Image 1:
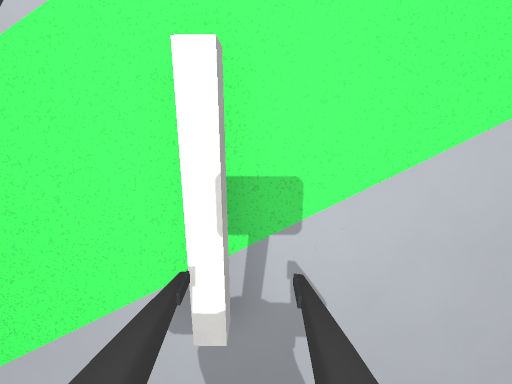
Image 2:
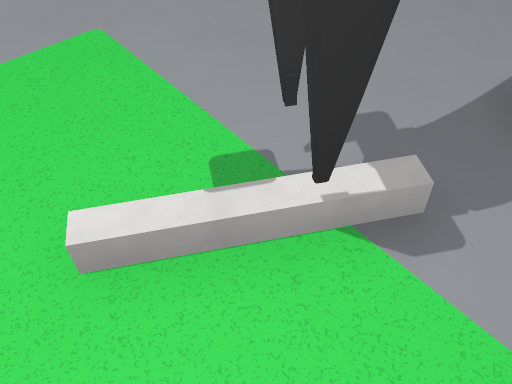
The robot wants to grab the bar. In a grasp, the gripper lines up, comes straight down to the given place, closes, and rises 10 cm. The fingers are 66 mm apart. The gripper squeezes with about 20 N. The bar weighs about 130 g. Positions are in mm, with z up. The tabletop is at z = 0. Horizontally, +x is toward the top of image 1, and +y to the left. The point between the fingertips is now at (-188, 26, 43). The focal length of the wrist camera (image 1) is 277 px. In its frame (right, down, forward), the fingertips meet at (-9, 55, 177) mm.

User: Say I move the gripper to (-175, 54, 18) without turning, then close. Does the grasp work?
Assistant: Yes

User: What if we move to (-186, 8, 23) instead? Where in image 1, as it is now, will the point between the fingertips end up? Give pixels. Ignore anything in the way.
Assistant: (268, 259)

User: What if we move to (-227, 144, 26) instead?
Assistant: (85, 309)
